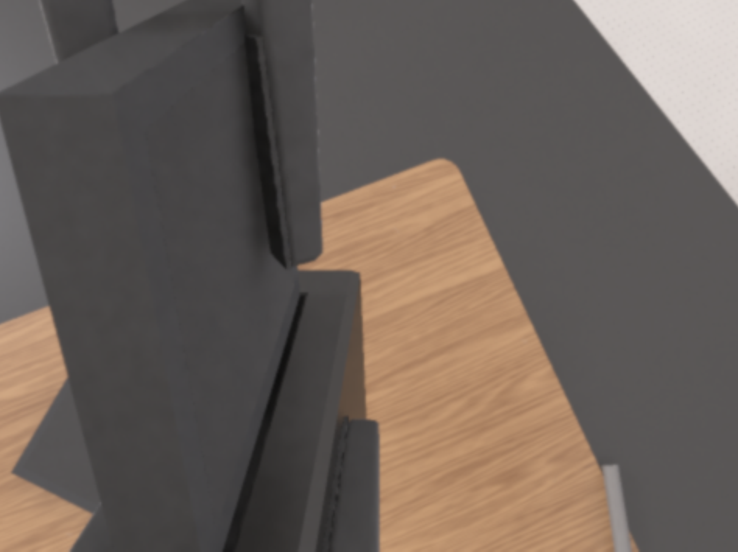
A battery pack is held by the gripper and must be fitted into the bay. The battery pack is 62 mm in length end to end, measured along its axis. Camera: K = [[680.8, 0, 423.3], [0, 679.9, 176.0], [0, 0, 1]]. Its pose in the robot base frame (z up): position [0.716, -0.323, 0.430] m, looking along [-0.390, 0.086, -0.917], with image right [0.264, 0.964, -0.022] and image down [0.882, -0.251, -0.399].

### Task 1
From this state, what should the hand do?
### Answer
It's lined up and straight, so guide it straight in.
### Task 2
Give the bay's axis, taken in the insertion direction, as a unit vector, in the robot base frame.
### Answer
[0.66, -0.20, -0.73]
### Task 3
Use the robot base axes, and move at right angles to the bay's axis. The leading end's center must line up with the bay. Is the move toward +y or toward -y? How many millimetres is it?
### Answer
0 mm
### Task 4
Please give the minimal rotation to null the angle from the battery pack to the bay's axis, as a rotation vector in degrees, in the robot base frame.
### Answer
[0, 0, 0]
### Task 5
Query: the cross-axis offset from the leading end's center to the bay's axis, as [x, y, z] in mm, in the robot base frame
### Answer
[0.1, -0.1, 0.1]
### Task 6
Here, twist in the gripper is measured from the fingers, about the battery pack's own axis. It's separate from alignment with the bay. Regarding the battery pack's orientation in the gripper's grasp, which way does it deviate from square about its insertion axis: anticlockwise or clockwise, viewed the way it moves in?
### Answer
Clockwise
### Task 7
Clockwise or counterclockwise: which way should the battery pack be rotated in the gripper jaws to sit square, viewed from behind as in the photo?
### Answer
Counterclockwise
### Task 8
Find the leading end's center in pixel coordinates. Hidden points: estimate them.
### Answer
x=236, y=404
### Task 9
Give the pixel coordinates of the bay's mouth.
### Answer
x=235, y=407
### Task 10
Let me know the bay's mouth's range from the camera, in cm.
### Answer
12.1 cm
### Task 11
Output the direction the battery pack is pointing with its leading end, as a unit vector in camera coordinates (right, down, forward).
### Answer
[0.00, 0.92, 0.40]
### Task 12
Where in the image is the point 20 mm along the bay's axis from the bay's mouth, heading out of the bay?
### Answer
x=221, y=303
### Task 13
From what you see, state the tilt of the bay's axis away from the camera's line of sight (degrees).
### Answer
50
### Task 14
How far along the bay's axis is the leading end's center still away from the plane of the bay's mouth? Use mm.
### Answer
0 mm
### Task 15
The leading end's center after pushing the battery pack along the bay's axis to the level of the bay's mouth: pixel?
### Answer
x=236, y=406
